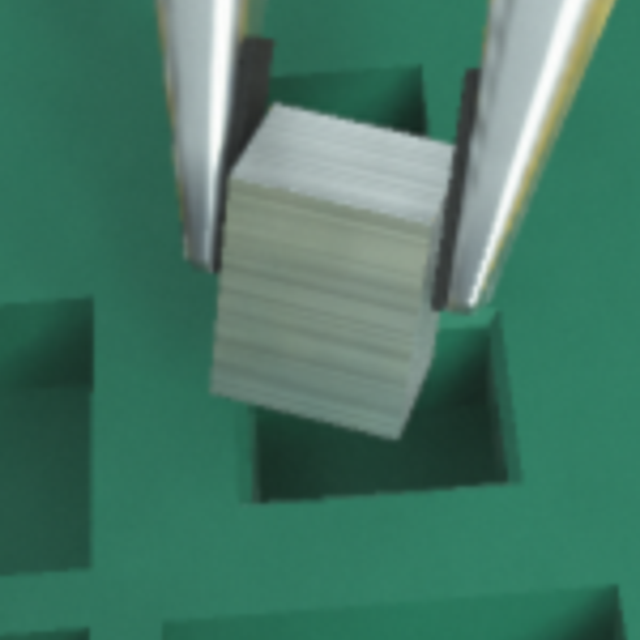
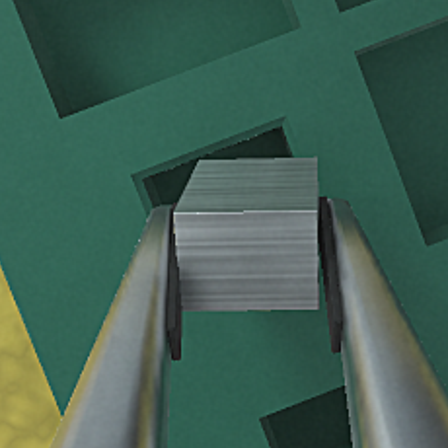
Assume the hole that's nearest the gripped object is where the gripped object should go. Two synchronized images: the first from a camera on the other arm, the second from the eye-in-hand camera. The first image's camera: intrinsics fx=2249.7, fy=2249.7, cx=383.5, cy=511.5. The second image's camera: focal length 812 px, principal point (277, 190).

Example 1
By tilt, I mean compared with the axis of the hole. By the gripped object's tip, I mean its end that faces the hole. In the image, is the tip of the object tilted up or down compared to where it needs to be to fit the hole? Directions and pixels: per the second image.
up
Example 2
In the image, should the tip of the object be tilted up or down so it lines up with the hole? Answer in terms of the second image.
down
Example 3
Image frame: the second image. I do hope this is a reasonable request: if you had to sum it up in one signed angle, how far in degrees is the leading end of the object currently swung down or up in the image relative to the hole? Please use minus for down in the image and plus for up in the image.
+16°
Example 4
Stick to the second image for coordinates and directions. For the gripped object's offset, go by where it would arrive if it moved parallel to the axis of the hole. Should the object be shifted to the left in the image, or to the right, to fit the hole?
It should be shifted to the left.
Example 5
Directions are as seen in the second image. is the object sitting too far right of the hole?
yes
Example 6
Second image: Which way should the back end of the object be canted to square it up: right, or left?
It should be canted right.
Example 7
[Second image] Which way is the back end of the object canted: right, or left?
It's canted left.
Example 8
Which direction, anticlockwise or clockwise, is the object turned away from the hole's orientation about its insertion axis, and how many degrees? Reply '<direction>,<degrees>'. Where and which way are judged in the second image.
clockwise,19
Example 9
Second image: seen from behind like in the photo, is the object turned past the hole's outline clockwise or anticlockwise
clockwise
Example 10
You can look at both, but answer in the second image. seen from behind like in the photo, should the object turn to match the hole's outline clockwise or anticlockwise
anticlockwise
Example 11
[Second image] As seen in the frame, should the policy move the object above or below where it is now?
Below
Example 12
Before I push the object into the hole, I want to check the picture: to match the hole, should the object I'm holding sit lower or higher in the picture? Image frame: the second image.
lower
